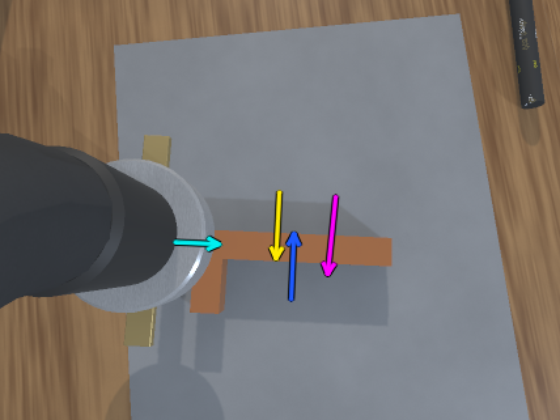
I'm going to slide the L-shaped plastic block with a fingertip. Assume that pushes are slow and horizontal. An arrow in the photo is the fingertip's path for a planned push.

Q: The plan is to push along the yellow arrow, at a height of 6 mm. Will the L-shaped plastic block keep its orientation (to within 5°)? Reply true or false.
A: true
